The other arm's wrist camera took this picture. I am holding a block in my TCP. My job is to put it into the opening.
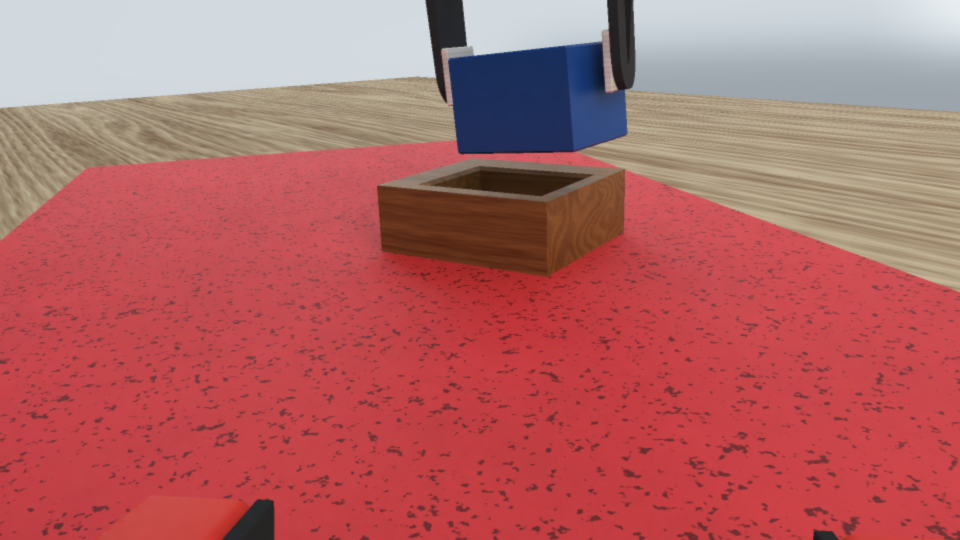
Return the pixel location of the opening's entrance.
(507, 179)

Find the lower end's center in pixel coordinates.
(543, 145)

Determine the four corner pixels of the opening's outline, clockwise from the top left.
(422, 184), (480, 166), (590, 175), (539, 195)

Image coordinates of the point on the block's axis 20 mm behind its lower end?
(537, 86)

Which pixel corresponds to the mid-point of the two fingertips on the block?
(537, 96)

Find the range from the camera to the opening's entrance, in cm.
29.2 cm

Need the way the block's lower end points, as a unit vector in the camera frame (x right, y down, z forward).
[0.11, 0.96, 0.26]

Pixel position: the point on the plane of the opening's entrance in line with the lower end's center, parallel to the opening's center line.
(543, 184)

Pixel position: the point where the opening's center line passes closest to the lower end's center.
(506, 141)

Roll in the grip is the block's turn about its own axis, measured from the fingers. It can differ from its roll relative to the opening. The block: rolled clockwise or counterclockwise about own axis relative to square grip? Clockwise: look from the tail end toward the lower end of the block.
clockwise

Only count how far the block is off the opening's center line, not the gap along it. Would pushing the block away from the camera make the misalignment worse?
No

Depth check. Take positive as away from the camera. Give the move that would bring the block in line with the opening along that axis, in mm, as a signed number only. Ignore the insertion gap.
+10.4

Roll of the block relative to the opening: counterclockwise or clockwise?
clockwise

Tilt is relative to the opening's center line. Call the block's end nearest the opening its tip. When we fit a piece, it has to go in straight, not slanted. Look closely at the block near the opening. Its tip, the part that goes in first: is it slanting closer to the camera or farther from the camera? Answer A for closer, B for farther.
A

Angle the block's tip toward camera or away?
away

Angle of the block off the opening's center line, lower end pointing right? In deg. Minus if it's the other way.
4.3
